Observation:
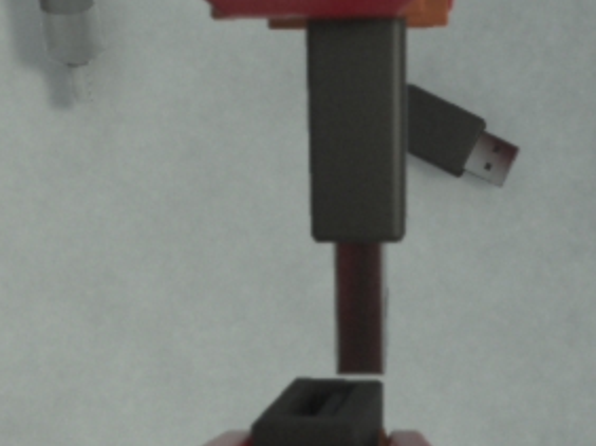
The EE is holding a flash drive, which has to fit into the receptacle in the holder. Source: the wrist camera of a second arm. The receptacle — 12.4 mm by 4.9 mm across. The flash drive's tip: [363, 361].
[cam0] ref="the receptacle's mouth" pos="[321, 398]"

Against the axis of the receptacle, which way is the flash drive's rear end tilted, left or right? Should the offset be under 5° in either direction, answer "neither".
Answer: neither
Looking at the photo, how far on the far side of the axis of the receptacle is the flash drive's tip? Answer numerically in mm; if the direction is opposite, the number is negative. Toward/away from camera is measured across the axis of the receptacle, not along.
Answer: -0.2
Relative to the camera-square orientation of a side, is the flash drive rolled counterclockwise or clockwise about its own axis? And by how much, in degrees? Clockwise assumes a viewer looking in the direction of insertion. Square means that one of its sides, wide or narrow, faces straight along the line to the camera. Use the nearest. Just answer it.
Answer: Clockwise, 3°
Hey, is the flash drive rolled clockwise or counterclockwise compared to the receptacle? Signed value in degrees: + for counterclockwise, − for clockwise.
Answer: 7
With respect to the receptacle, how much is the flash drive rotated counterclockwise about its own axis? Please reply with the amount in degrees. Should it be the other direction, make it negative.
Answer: 7
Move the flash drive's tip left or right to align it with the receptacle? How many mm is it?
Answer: Left, 4.1 mm
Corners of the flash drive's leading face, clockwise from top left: [343, 347], [388, 347], [385, 376], [335, 376]
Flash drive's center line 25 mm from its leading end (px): [360, 80]
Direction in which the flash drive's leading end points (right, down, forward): [0.01, 0.95, 0.31]
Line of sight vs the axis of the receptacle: 75°
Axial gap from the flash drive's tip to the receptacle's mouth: 3.6 mm
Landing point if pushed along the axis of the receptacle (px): [363, 398]
